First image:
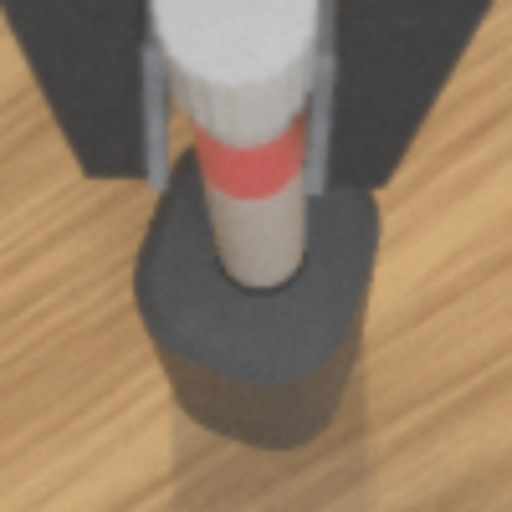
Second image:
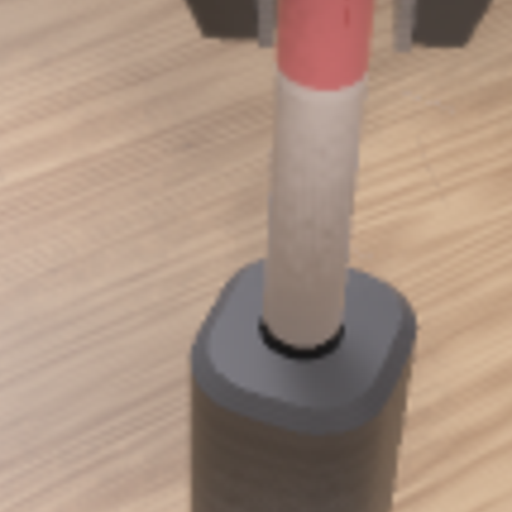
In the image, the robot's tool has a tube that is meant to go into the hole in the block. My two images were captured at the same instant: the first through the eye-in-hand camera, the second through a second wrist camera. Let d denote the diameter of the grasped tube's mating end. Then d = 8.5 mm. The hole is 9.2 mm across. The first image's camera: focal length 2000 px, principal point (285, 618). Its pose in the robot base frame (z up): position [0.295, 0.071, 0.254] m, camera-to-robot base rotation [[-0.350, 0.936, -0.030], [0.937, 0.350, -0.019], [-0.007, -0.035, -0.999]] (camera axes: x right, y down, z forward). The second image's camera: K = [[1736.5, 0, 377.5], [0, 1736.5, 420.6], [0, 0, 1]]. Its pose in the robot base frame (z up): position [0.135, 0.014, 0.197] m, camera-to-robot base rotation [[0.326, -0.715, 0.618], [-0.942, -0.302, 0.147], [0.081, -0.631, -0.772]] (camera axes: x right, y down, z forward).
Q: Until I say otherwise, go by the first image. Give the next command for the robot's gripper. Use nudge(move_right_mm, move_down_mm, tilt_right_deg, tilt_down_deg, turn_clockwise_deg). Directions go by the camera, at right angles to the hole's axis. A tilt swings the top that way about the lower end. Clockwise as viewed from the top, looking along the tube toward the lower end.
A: nudge(0.0, 0.0, 0, 0, 0)
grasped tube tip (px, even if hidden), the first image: (260, 246)
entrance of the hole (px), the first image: (261, 249)
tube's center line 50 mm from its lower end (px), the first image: (244, 94)
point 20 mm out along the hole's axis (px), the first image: (256, 200)
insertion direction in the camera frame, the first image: [0.01, 0.04, 1.00]
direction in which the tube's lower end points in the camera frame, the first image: [0.01, 0.04, 1.00]
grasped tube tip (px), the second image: (302, 320)
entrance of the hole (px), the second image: (301, 328)
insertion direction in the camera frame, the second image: [-0.08, 0.63, 0.77]
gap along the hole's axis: 1.4 mm
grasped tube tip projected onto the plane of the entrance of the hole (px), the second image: (301, 328)
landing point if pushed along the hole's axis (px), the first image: (261, 249)
